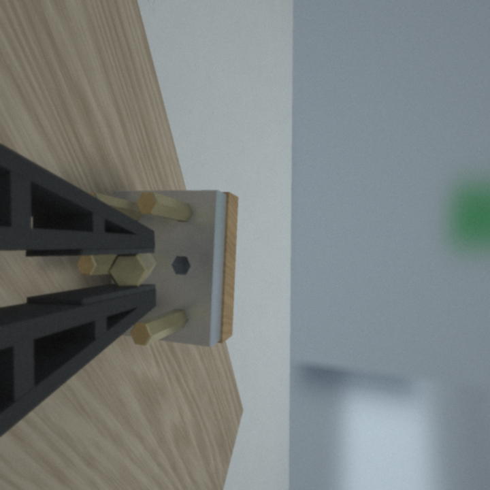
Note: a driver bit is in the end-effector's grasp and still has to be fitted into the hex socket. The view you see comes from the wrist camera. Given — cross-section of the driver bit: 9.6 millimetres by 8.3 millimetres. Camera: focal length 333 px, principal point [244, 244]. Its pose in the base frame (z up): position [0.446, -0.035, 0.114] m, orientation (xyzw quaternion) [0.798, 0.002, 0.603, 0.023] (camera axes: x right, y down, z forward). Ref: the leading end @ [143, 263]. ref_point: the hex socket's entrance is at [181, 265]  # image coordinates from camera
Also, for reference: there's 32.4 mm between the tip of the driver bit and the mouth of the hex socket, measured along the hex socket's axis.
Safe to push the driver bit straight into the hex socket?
Not yet. Swing the driver bit's back end 3° up in the image and 28° away from the camera, pivoting on its leading end. Roll it 4° clockwise, as seen from its back end. Shift the driver bit 0.0019 m down in the image and 0.0009 m away from the camera. Then push it straight in.
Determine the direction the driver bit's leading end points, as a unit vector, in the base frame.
[0.88, -0.05, -0.47]
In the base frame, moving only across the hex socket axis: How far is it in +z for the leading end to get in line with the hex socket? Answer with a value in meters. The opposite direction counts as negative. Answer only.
-0.0007
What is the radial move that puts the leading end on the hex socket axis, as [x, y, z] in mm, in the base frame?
[-0.1, -2.0, -0.7]
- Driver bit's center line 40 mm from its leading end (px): [128, 270]
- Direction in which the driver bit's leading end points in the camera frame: [-0.21, 0.01, 0.98]
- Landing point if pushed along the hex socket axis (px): [182, 261]
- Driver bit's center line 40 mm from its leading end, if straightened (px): [55, 268]
